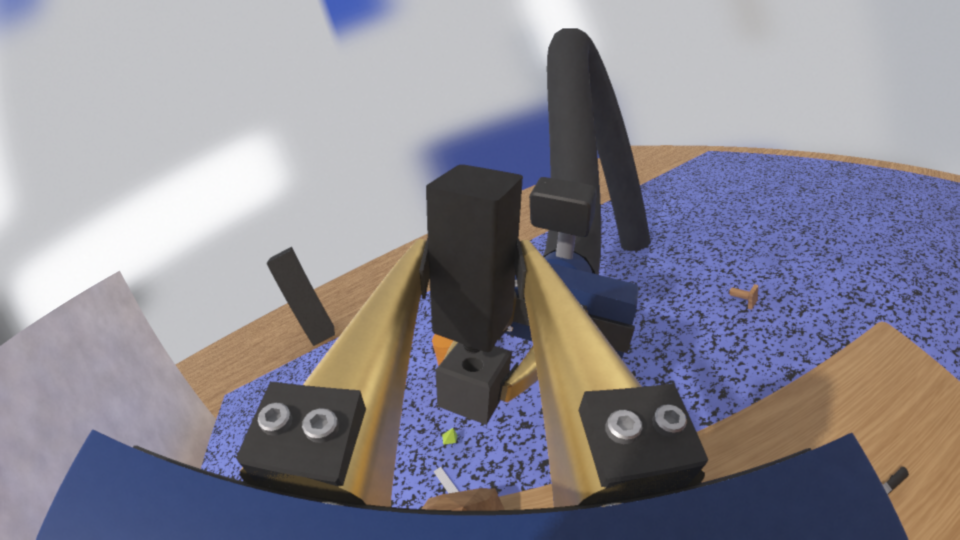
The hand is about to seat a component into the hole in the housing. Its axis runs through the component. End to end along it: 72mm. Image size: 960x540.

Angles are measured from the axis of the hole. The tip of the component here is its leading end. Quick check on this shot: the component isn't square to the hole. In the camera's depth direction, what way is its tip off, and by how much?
Away from the camera, 7°

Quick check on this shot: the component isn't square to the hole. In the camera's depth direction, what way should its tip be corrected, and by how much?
Toward the camera, 7°

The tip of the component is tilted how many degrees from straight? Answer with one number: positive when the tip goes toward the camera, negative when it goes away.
-7°

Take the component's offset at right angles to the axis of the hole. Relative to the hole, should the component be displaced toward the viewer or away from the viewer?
Toward the viewer
